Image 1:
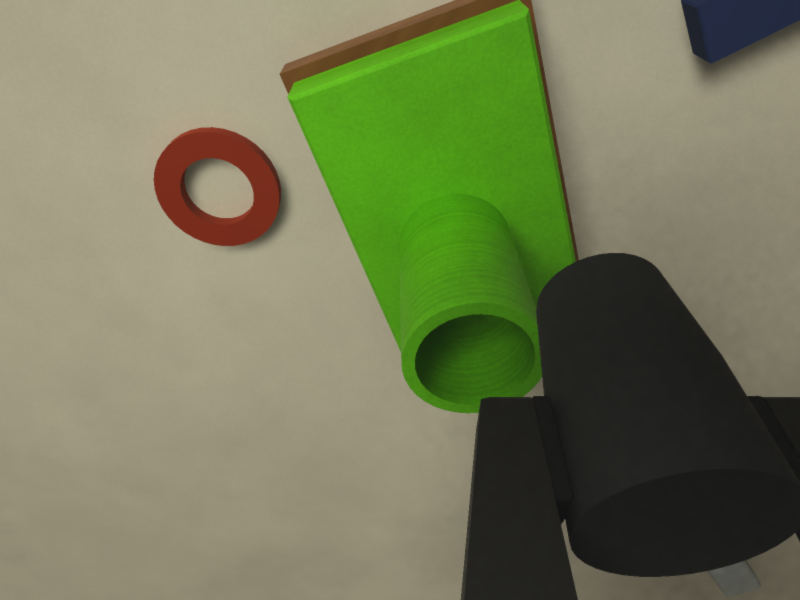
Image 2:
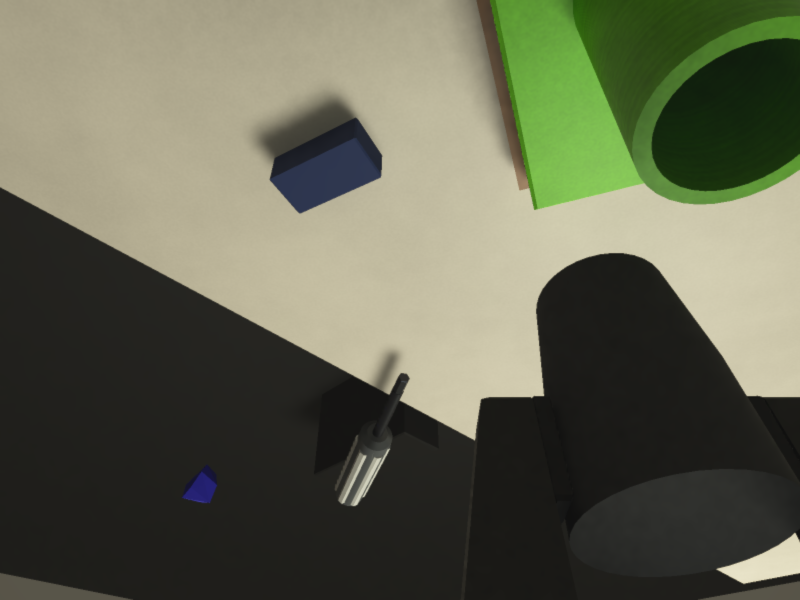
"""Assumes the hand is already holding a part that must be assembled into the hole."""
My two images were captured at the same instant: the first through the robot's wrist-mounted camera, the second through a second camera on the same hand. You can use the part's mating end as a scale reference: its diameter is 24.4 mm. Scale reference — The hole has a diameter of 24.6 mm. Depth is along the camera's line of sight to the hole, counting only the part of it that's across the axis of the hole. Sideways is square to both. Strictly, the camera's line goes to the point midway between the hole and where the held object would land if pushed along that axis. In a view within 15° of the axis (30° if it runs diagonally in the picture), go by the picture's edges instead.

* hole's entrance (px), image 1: (474, 362)
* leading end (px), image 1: (599, 302)
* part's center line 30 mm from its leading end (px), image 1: (660, 465)
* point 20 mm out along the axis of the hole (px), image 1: (487, 437)
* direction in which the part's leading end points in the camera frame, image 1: [0.00, -0.68, 0.73]
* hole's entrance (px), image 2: (741, 123)
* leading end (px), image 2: (599, 302)
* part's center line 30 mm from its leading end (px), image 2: (660, 465)
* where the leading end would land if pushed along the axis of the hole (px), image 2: (583, 246)
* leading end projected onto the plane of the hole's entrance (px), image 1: (578, 259)
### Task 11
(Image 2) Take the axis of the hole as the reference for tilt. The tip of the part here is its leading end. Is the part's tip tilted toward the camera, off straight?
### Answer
No.
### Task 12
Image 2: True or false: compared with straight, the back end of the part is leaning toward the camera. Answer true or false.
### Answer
true
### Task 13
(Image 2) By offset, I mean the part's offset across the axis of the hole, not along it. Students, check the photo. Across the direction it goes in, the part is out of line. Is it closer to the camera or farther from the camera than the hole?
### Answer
Farther
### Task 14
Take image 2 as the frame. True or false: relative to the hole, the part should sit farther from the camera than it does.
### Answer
False
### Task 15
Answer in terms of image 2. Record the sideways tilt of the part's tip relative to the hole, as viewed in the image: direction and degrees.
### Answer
Left, 4°
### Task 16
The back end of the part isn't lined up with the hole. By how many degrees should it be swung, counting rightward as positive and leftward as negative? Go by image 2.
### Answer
-4°
